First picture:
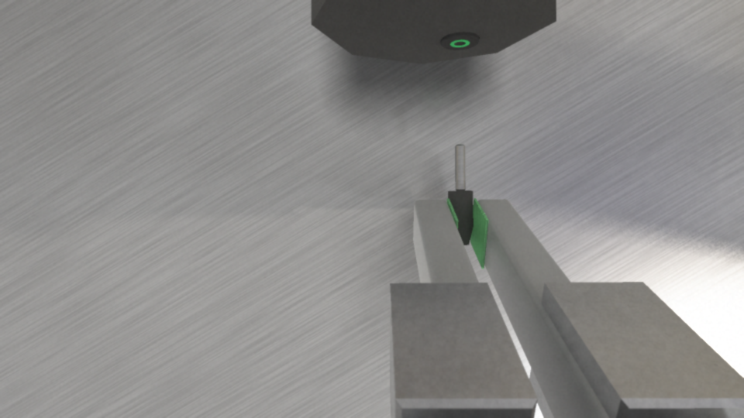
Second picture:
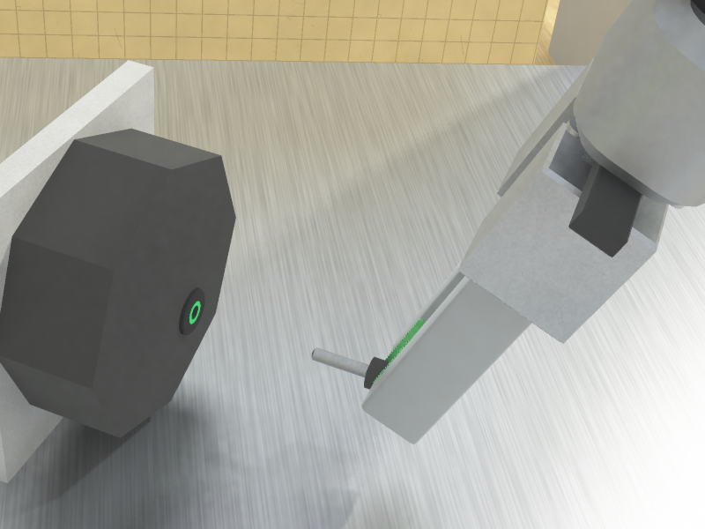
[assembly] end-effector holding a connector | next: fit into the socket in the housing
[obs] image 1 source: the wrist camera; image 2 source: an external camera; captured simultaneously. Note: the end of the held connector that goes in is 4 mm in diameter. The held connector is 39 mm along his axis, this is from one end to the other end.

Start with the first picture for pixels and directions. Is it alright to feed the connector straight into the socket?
Yes. It's lined up and straight, so push it straight in.
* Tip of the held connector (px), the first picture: (460, 144)
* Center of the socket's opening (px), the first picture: (459, 43)
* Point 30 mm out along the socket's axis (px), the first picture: (460, 120)
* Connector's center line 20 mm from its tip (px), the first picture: (460, 196)
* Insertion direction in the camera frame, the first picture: [-0.01, -1.00, 0.00]
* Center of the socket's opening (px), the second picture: (194, 312)
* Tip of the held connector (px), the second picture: (313, 353)
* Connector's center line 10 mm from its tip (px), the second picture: (344, 363)
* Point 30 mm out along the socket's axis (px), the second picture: (284, 342)
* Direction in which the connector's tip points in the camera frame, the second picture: [-0.93, -0.29, 0.22]
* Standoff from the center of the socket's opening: 39 mm
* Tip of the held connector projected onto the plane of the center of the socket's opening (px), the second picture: (194, 313)
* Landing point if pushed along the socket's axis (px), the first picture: (459, 43)
